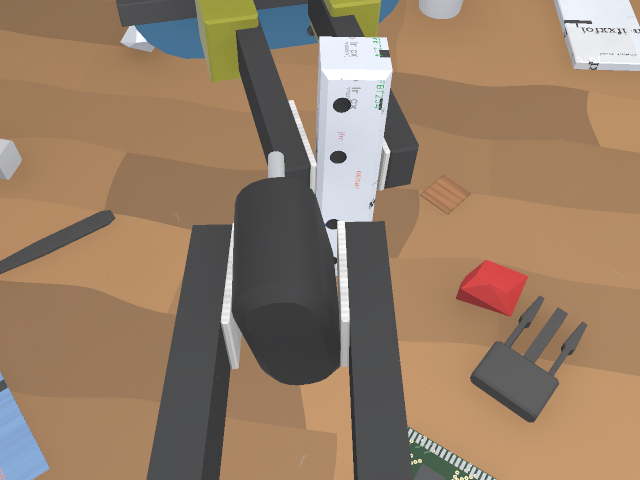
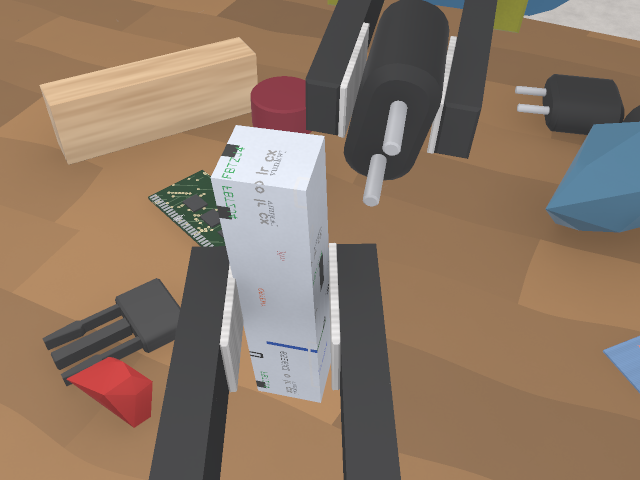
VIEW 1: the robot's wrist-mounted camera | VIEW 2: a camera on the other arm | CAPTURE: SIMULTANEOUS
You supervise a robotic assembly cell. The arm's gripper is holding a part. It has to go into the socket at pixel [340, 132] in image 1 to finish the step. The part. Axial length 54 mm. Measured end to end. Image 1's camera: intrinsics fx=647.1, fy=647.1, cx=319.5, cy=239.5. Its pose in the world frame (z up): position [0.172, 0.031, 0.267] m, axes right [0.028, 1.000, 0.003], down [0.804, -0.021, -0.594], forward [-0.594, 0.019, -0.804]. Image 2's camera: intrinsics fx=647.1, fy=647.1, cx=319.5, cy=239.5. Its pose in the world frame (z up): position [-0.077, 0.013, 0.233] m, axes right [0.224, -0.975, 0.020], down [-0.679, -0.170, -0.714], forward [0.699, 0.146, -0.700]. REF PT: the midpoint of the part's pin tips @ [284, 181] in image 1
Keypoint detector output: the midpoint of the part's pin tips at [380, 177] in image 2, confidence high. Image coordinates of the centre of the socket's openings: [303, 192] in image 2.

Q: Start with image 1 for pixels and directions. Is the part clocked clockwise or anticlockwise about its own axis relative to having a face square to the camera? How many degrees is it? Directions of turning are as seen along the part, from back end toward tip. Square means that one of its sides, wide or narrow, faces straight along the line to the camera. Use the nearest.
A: Anticlockwise, 12 deg
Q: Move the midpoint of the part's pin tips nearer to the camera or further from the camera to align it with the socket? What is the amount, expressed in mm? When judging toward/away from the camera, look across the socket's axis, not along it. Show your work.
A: Image 1: tip at [284, 181], socket at [340, 132]
Image 2: tip at [380, 177], socket at [303, 192]
Let g be the gap along the axis, d the offset away from image 1's camera, and s the offset to the right in image 1
s ≈ -16.3 mm
In image 1 it looks 12.2 mm out along the axis: 0.63 g + 0.78 d + 0.05 s = 12.2
In image 2 it looks 10.1 mm out along the axis: 0.74 g - 0.66 d - 0.16 s = 10.1
Solving: g = 14.5 mm, d = 4.9 mm
Answer: Nearer, 4.9 mm
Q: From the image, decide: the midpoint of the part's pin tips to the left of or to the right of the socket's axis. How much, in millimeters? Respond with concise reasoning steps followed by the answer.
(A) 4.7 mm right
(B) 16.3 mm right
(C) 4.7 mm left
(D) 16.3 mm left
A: Tip at [284, 181], socket at [340, 132]
Gap along the axis ≈ 14.6 mm
Pushed straight in, it lands at [284, 147]
Its miss has a component of 55.7 px to the left
Scale that way ≈ 3.42 px/mm
Offset = 55.7 / 3.42 = 16.3 mm
Answer: D
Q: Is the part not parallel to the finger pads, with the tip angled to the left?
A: Yes
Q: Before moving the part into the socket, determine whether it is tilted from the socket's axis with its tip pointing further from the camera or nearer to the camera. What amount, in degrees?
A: 0 deg
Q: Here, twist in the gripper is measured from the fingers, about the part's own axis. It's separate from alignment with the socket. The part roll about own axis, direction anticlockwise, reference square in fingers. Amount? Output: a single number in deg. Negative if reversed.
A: 11
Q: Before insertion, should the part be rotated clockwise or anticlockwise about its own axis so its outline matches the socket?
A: Clockwise
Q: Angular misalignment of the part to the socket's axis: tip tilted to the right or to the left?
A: Left
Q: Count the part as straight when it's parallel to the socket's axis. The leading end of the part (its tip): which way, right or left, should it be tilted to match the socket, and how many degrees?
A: Right, 2°
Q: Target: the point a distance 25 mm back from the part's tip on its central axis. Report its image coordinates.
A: [287, 248]
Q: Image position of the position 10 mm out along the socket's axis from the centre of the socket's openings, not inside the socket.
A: [341, 154]
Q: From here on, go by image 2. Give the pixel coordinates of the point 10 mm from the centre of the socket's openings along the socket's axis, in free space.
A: [313, 164]
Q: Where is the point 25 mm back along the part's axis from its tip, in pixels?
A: [392, 115]
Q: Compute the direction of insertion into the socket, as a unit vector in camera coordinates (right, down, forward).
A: [-0.22, 0.74, -0.63]
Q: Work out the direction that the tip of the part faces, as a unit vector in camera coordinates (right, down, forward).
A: [-0.19, 0.75, -0.64]
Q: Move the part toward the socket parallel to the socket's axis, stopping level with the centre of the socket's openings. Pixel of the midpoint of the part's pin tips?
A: [370, 219]
